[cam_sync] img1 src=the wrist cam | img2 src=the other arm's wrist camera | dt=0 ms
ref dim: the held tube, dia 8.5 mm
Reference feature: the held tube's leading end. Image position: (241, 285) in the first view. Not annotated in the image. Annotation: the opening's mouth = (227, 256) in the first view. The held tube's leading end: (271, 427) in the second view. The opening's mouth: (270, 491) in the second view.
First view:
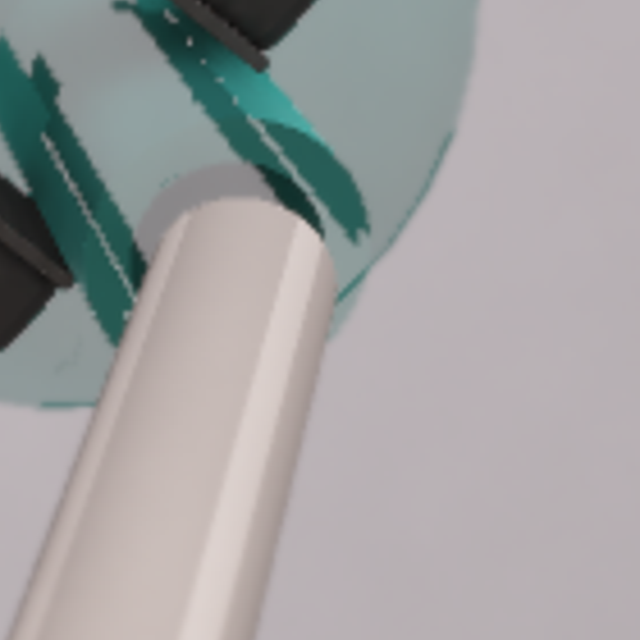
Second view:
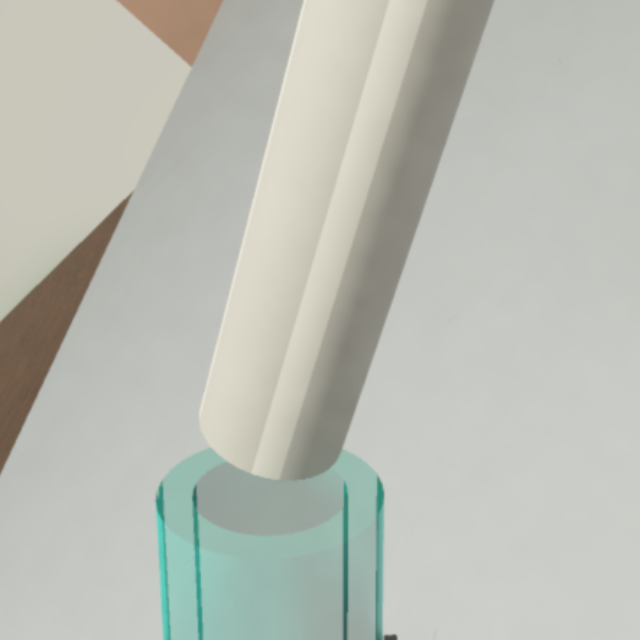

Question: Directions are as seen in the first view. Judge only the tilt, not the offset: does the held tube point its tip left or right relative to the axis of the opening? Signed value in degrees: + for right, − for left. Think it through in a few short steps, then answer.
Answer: Tip at (241, 285)
30 mm back along its center line: (152, 576)
If it were straight, that would be at (414, 549)
The difference has a component of 249.2 px left
At about 26.37 px/mm, that's 249.2 / 26.37 = 9.5 mm
Its back end leans asin(9.5 / 30) = 18° that way, so its tip points right
So: 18
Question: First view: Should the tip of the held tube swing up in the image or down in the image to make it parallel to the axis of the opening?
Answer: Down
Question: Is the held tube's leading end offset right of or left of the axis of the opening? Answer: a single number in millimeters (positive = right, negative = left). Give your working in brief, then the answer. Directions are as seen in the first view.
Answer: Tip at (241, 285), opening at (227, 256)
Gap along the axis ≈ 4.3 mm
Pushed straight in, it lands at (222, 255)
Its miss has a component of 5.2 px left
Scale that way ≈ 21.22 px/mm
Offset = 5.2 / 21.22 = 0.2 mm
So: -0.2
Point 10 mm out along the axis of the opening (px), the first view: (275, 328)
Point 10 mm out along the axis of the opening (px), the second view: (266, 334)
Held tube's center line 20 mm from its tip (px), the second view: (362, 118)
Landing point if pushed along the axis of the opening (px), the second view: (272, 493)
